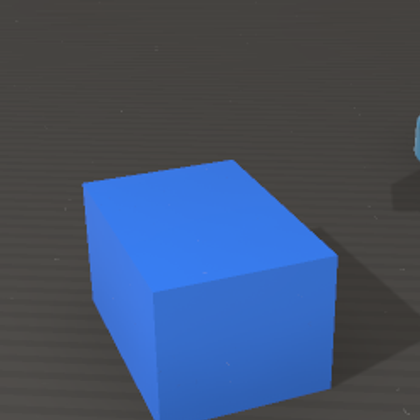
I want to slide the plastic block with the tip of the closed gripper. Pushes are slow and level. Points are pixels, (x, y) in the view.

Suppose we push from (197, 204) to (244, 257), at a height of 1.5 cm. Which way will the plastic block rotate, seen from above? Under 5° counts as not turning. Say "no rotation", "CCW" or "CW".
CW
